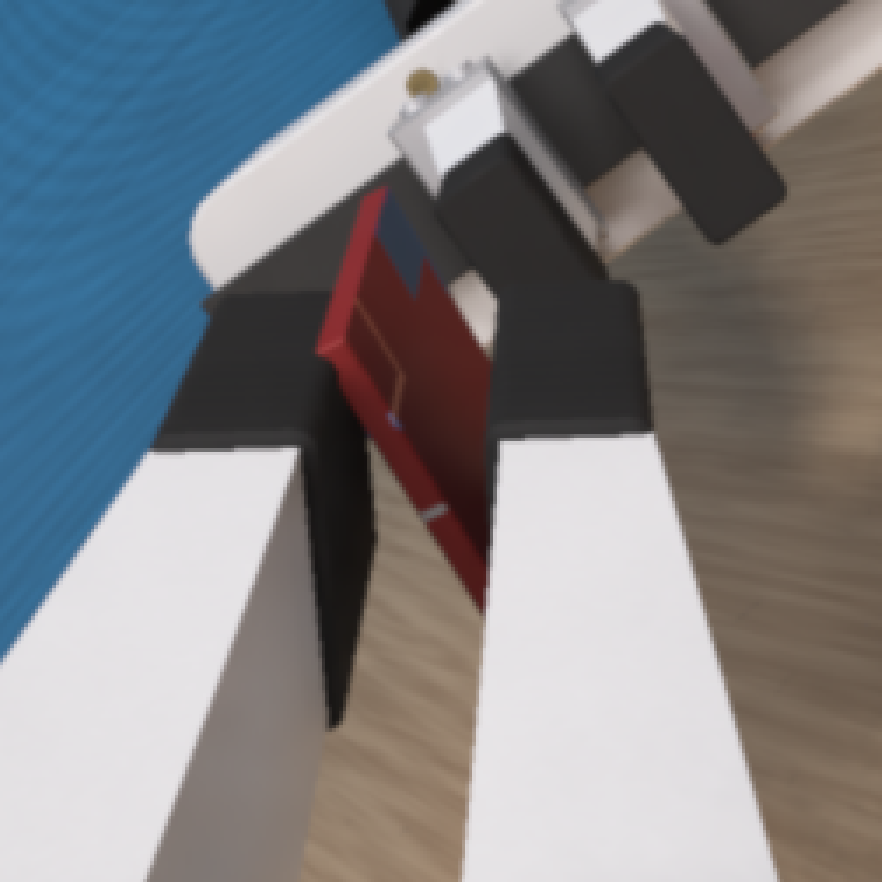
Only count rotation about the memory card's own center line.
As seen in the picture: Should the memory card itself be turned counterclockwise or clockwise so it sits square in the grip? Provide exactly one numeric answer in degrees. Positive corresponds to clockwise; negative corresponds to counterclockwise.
26
